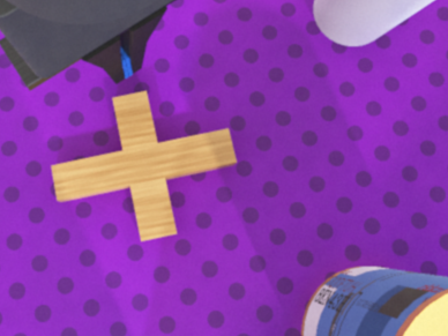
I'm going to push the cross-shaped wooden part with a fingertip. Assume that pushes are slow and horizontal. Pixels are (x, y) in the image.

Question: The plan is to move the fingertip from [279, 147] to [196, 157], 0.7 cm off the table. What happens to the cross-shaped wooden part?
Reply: It slides along with almost no turn.

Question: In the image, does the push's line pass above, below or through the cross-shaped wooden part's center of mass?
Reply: Through it

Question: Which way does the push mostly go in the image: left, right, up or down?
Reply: left
